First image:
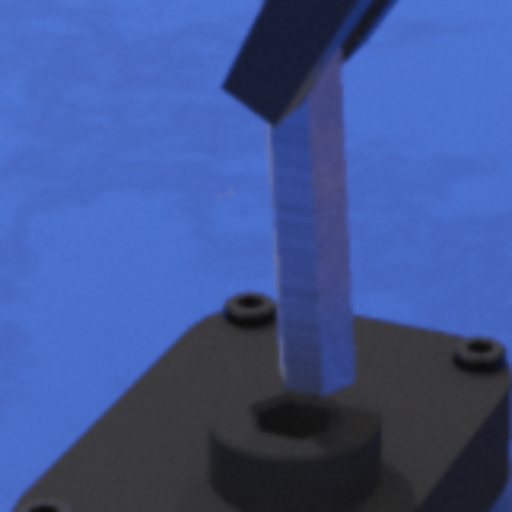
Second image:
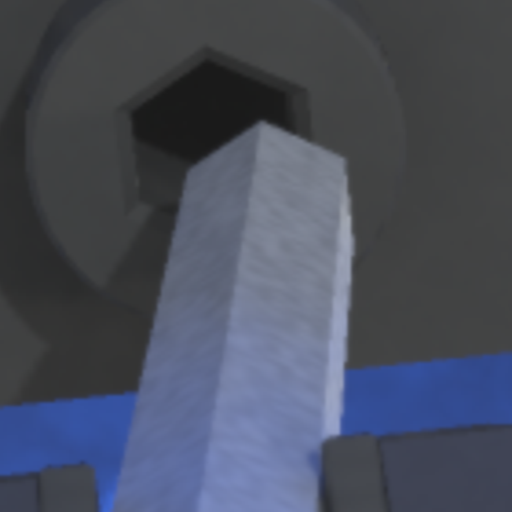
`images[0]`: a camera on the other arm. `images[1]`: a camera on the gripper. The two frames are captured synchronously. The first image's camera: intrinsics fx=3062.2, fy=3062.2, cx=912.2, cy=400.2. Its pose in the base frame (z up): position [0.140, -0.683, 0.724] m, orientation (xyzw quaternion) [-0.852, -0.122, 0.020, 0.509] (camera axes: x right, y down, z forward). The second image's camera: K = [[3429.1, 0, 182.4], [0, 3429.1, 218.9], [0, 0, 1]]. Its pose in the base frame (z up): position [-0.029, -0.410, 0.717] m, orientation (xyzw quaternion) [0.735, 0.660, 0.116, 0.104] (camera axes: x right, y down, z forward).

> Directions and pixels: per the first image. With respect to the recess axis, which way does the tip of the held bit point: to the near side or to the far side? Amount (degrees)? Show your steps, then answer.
Tip at [317, 377]
30 mm back along its center line: [305, 140]
If it were straight, that would be at [317, 128]
The difference has a component of 11.2 px to the near side
At about 3.95 px/mm, that's 11.2 / 3.95 = 2.8 mm
Its rear end leans asin(2.8 / 30) = 5° that way, so its tip points to the far side
Answer: 5° to the far side
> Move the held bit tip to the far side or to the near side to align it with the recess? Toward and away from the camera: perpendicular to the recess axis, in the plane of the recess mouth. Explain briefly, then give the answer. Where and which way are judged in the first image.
The first image: tip at [317, 377], recess at [295, 415]
The second image: tip at [271, 204], recess at [216, 153]
Let g be the gap along the axis, d the offset away from the first image's camera, and s the offset to the right in the first image
s ≈ 2.5 mm
In the first image it looks 4.1 mm out along the axis: 0.87 g + 0.49 d = 4.1
In the second image it looks 2.3 mm across the axis (right is positive): 0.93 d + 0.36 s = 2.3
Solving: g = 3.9 mm, d = 1.5 mm
Answer: near side
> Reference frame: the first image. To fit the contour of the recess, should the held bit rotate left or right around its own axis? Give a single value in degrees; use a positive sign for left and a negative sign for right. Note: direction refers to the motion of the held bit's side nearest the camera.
0
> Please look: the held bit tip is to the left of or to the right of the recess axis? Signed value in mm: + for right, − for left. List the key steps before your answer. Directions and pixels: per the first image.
Tip at [317, 377], recess at [295, 415]
Gap along the axis ≈ 3.9 mm
Pushed straight in, it lands at [318, 408]
Its miss has a component of 22.6 px right
Scale that way ≈ 9.24 px/mm
Offset = 22.6 / 9.24 = 2.4 mm
Answer: 2.4
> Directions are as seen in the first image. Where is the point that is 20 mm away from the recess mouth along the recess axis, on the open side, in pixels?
[294, 252]
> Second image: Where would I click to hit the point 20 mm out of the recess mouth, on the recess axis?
[235, 284]
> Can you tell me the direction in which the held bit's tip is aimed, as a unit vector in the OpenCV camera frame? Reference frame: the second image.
[0.07, -0.32, 0.95]
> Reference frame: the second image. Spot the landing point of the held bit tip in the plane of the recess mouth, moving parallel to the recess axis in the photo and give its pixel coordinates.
[266, 180]
